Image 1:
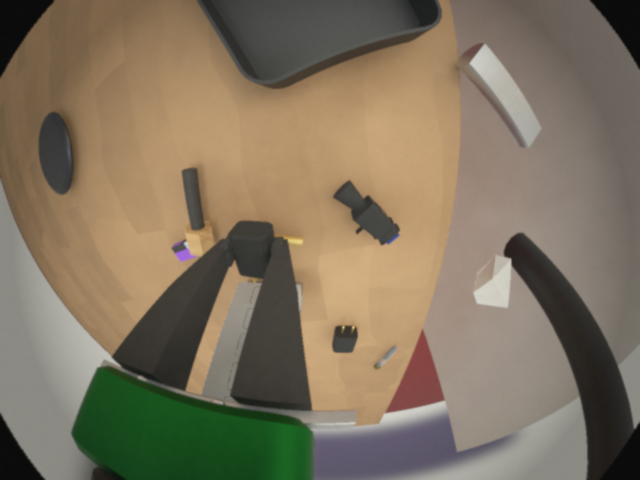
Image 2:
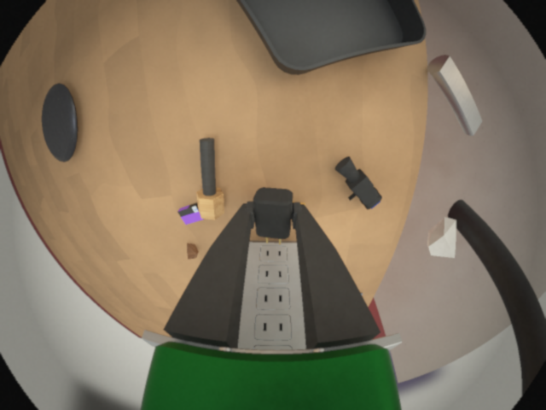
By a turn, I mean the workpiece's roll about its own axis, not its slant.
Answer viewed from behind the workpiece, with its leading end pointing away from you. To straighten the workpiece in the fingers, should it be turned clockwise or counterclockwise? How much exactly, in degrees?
9.0° counterclockwise
